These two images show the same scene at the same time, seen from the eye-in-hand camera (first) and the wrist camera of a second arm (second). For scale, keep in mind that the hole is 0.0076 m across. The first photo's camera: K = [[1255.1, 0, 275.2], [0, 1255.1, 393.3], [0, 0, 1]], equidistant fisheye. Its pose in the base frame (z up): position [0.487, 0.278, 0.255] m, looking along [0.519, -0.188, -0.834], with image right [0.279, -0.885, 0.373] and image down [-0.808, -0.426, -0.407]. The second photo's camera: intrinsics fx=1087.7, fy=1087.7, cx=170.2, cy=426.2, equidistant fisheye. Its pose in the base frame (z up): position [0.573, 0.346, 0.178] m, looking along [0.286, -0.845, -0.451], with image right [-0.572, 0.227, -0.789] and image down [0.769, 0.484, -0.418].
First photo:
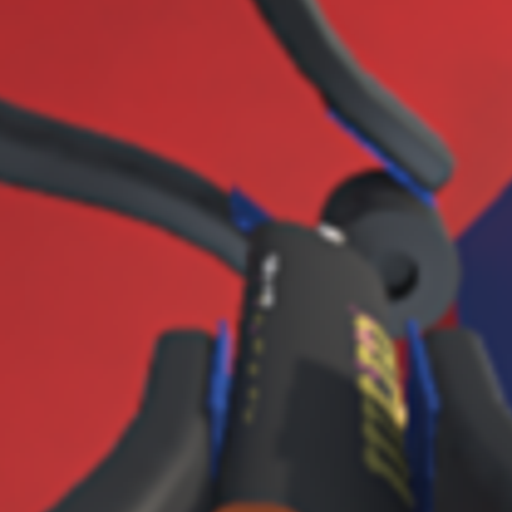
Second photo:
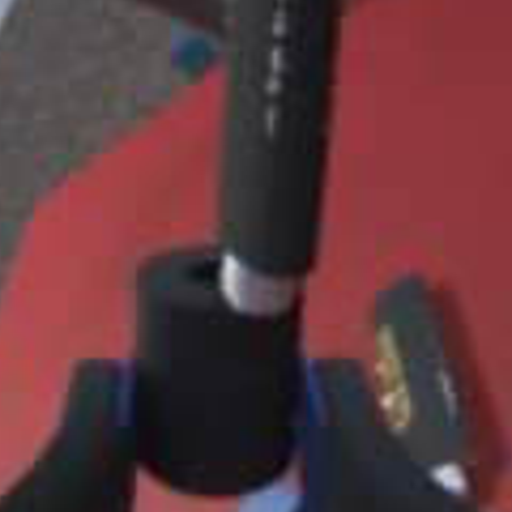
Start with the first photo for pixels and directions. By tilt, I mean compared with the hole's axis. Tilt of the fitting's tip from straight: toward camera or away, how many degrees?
Toward, 3°
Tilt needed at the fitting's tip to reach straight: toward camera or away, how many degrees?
Away, 3°
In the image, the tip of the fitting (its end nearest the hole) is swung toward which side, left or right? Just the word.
right
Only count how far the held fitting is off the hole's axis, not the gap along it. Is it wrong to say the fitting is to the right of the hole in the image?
Yes
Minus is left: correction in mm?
9 mm
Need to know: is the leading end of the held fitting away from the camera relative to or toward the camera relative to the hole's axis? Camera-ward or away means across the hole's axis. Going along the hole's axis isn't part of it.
Toward
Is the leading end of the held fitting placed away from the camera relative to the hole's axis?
No
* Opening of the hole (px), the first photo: (391, 276)
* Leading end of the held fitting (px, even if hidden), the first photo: (318, 250)
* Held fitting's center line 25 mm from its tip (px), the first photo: (318, 328)
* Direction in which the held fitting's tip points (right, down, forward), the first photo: [0.03, -0.46, 0.89]
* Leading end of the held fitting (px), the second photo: (258, 302)
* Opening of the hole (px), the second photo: (219, 272)
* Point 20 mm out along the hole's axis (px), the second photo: (221, 91)
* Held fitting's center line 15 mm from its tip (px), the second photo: (271, 157)
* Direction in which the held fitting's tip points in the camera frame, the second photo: [-0.05, 0.87, 0.48]
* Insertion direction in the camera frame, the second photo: [0.00, 0.87, 0.50]
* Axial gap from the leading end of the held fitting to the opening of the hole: 1 mm
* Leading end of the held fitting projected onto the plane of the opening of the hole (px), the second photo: (258, 308)
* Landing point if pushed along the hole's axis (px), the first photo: (318, 249)
